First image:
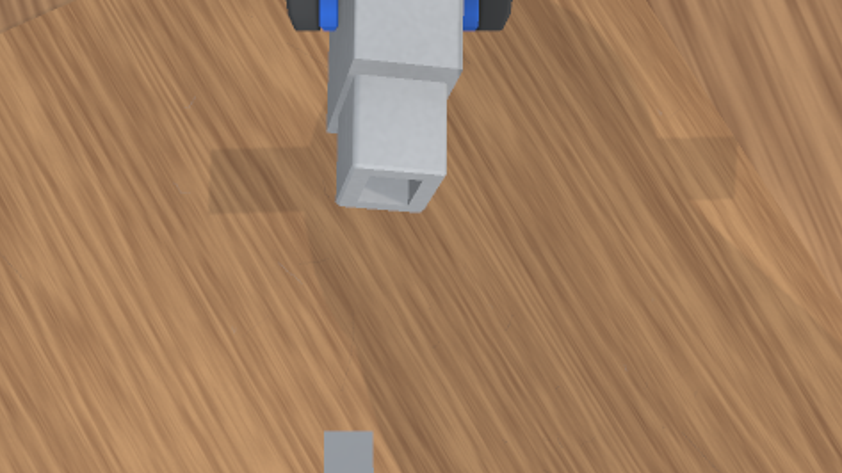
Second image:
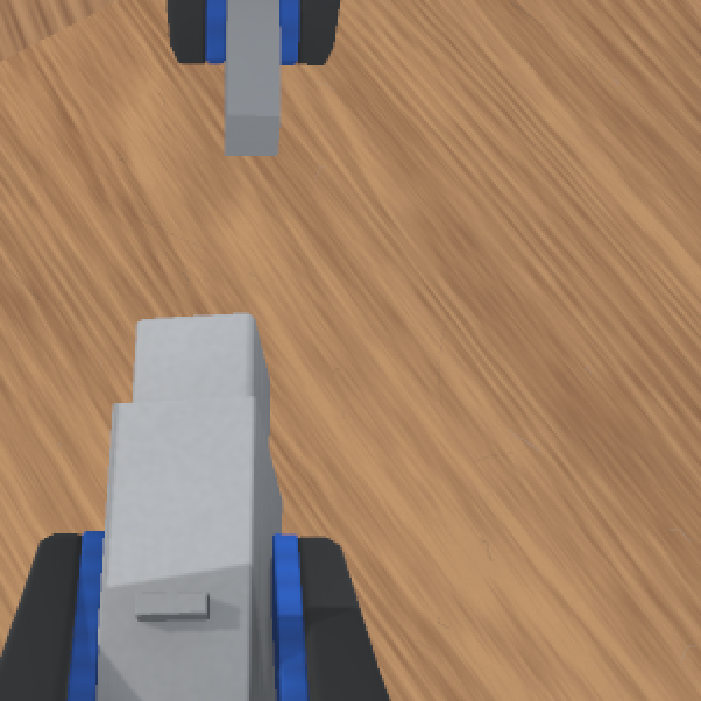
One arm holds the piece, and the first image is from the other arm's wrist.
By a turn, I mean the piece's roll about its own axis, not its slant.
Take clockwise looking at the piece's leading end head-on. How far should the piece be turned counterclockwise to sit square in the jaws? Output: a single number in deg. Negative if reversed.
9.6
